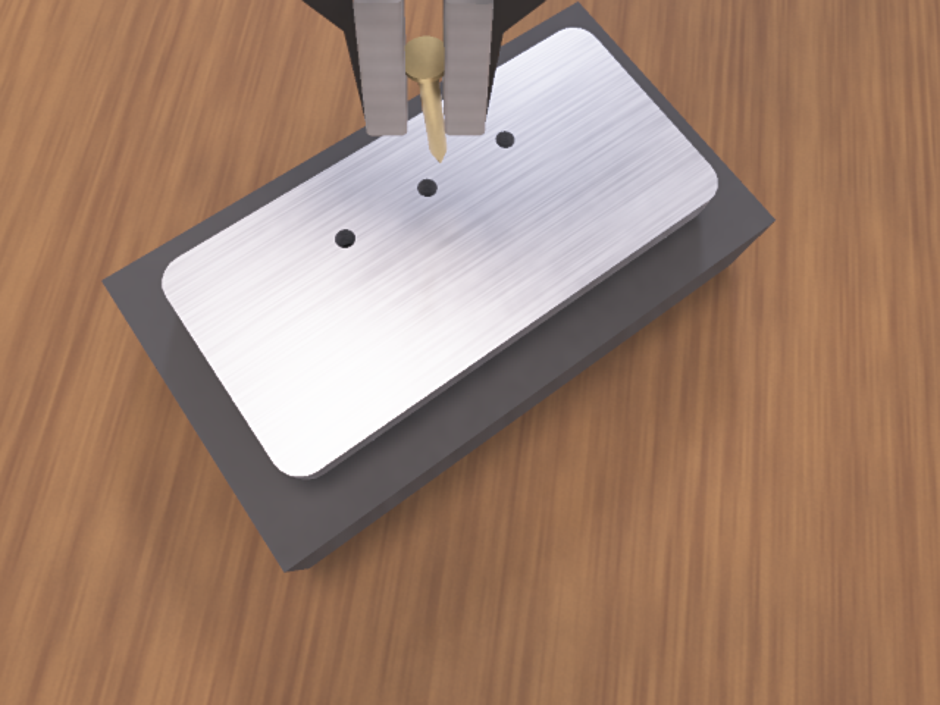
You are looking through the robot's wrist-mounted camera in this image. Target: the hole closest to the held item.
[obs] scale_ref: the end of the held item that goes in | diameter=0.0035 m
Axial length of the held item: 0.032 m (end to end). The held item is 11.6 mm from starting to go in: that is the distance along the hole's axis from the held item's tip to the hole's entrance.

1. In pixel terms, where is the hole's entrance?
(427, 187)

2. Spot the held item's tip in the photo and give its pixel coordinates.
(440, 162)

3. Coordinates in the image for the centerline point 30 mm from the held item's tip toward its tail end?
(426, 64)

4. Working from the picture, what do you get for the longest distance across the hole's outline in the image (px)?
20 px

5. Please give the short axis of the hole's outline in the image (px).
18 px

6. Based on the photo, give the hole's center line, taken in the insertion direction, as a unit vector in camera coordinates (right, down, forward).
[-0.04, 0.27, 0.96]

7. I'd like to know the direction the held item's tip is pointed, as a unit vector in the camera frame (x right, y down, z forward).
[0.03, 0.24, 0.97]

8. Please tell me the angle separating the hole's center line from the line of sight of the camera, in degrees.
29°

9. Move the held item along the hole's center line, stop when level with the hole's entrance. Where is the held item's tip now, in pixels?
(440, 191)

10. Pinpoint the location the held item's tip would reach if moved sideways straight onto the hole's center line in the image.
(426, 158)

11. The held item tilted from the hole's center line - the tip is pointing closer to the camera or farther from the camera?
Farther

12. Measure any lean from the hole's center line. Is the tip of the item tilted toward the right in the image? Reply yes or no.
yes

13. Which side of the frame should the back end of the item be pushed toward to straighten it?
Right

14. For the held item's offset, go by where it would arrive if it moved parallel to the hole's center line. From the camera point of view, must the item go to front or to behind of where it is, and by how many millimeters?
To behind, 0.8 mm

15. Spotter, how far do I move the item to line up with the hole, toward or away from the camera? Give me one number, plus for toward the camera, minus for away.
-0.8 mm
